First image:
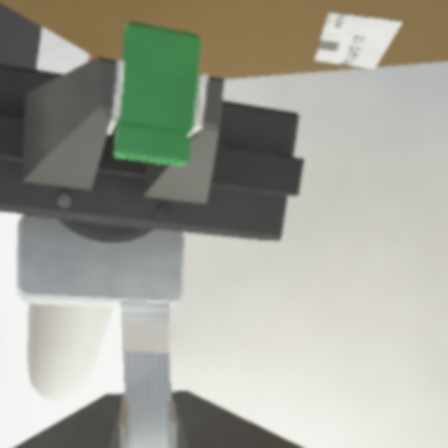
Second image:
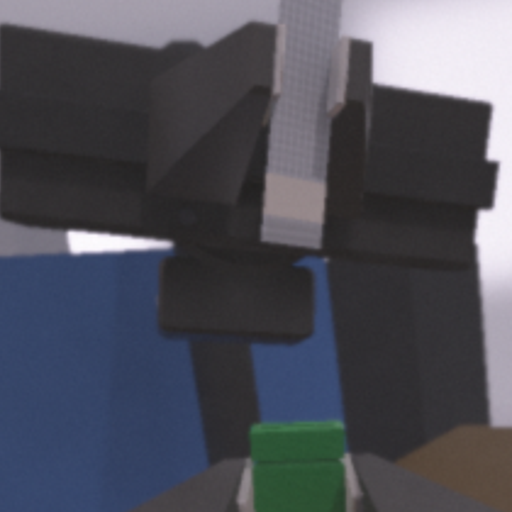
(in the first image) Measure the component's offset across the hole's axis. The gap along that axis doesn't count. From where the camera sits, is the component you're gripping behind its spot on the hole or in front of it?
In front
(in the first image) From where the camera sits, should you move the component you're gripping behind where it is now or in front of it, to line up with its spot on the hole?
Behind
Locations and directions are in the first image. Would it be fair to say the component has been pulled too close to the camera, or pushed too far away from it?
pulled
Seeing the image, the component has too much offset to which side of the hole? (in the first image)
The right
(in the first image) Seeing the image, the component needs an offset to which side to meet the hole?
The left
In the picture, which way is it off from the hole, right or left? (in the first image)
right
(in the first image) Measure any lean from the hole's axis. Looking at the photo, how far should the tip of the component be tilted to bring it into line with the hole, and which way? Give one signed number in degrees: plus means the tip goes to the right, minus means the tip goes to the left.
7°
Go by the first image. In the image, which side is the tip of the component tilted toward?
Left
